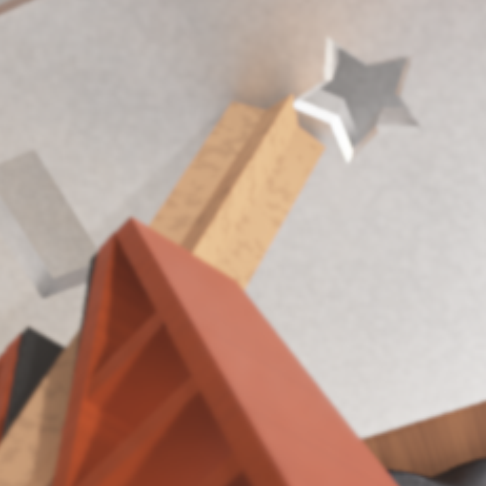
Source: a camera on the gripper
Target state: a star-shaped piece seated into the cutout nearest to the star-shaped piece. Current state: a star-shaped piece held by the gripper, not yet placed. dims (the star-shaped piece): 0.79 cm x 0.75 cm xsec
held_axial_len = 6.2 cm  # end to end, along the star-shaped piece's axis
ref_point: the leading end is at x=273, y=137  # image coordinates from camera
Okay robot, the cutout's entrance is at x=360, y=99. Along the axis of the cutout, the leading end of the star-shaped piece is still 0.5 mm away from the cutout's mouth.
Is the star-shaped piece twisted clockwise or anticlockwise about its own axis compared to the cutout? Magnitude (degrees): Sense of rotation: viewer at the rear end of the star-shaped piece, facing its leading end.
anticlockwise, 23.0 degrees
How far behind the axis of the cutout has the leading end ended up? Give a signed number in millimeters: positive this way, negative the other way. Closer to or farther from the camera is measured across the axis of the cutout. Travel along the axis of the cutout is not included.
+5
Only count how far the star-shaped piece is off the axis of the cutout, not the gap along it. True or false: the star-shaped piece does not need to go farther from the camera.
True
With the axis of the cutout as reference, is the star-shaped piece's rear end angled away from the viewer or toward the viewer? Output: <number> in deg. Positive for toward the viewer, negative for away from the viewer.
+0.5
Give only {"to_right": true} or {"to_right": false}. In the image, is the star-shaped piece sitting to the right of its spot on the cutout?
{"to_right": false}
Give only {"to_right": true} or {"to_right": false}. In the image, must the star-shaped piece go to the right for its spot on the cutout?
{"to_right": true}
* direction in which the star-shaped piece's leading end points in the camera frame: [0.30, -0.56, 0.77]
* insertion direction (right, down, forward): [0.22, -0.60, 0.77]
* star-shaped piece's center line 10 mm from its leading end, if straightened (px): x=246, y=204
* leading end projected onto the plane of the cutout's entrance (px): x=274, y=134
